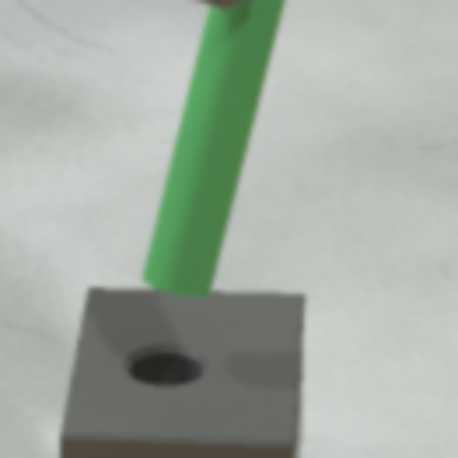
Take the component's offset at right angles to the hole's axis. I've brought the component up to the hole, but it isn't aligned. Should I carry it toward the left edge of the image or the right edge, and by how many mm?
The left edge, 0.9 mm
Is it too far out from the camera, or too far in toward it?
Too far out from the camera, 1.5 mm.
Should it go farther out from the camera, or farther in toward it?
Farther in toward the camera, 1.5 mm.
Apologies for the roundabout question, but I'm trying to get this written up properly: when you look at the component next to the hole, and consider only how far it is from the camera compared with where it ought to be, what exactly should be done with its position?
Move it closer to the camera
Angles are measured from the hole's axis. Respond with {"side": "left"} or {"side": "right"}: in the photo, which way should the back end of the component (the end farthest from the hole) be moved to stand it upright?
{"side": "left"}
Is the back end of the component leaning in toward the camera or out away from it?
away
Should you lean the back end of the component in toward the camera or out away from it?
toward
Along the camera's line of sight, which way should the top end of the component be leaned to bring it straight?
Toward the camera
